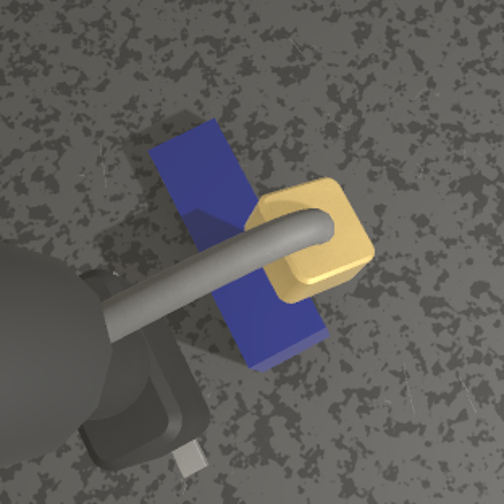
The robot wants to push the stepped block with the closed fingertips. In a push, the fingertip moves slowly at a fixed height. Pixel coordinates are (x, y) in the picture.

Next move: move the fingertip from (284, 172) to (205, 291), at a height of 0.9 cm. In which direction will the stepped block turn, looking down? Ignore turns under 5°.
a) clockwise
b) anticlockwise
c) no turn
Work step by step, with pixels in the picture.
In the picture, it goes mostly down.
The center of mass is at (251, 270). Projected to the push's height, it's at (254, 273).
The push's line passes left of the center of mass.
Pushing down, left of the center of mass, turns it counterclockwise.
Answer: b
